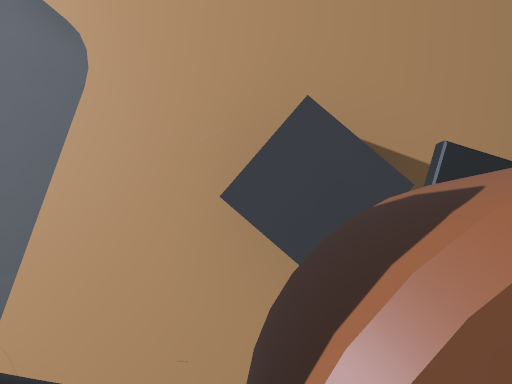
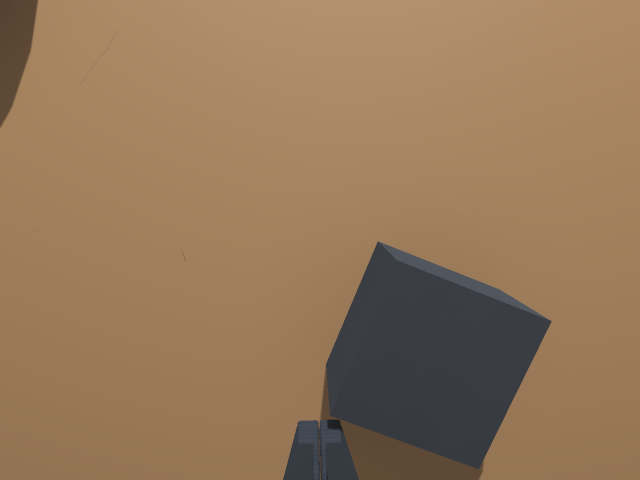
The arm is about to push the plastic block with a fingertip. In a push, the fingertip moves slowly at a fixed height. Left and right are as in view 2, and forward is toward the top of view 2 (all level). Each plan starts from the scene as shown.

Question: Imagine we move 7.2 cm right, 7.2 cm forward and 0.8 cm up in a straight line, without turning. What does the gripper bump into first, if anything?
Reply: The plastic block

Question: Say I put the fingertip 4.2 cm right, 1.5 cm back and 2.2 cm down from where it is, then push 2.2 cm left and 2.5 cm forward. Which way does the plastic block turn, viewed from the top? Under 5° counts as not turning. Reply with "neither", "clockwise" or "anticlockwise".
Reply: clockwise

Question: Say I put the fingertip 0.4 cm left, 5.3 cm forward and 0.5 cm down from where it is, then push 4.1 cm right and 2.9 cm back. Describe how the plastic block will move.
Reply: It slides along with almost no turn.

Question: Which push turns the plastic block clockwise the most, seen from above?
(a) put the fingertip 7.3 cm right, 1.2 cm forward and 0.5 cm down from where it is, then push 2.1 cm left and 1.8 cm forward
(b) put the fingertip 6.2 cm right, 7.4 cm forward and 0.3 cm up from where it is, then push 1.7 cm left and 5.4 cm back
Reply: (b)
